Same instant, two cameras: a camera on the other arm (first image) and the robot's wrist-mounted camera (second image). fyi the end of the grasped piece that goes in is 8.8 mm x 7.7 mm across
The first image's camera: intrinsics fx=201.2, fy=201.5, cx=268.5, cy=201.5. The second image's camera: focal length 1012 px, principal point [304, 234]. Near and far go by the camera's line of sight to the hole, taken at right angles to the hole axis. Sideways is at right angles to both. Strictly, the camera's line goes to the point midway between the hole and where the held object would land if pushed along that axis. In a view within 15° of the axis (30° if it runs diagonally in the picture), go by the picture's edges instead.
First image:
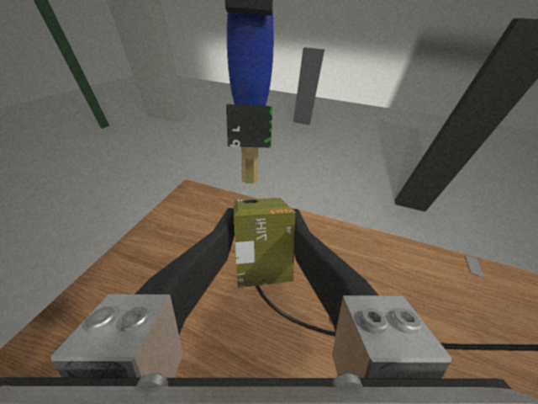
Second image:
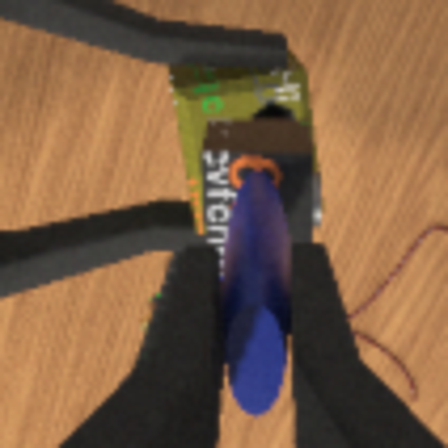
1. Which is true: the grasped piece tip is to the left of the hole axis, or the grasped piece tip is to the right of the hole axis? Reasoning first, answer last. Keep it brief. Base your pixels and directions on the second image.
Tip at [260, 142], hole at [273, 124]
Gap along the axis ≈ 12.4 mm
Pushed straight in, it lands at [252, 126]
Its miss has a component of 19.9 px left
Scale that way ≈ 4.98 px/mm
Offset = 19.9 / 4.98 = 4.0 mm
=> Left

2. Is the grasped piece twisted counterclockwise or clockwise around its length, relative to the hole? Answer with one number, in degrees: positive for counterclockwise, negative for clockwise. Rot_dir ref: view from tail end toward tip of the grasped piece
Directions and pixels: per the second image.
-7
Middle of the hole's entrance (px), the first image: [250, 201]
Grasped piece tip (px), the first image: [249, 181]
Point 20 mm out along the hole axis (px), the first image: [249, 166]
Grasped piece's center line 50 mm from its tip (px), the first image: [250, 75]
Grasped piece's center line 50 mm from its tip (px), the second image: [257, 247]
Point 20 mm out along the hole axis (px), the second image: [289, 151]
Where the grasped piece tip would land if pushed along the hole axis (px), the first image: [250, 203]

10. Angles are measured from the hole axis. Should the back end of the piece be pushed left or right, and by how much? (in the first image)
Left, 2°

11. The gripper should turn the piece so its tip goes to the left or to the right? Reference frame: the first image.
So the tip goes to the right.

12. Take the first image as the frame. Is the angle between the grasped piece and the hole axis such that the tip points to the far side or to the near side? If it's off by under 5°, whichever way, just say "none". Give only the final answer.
Far side

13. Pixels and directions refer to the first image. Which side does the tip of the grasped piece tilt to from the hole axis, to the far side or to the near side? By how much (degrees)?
Far side, 8°
